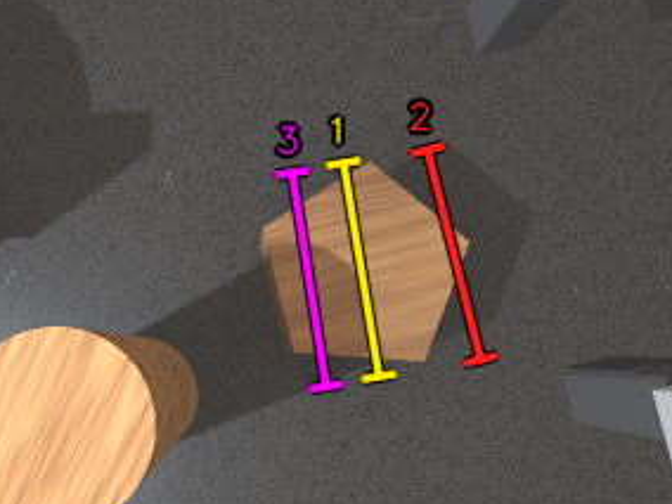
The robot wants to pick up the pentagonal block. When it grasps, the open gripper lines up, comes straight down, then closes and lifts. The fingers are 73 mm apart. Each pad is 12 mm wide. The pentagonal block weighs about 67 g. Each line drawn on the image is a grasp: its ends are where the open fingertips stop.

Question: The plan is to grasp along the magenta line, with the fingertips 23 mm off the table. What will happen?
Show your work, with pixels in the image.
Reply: Open fingertips: (292, 172) and (326, 386)
Way in: clear.
The fingers overlap it by 18 mm from their tips.
Width at the pads: 50 mm
Once gripped, the pads press on it about 20° from head-on.
Weight: about 67 g
Center of mass: (354, 275), 16 mm horizontally from the middle of where it's gripped
The pads can hold that.
Answer: It's held firmly, and lifts cleanly.
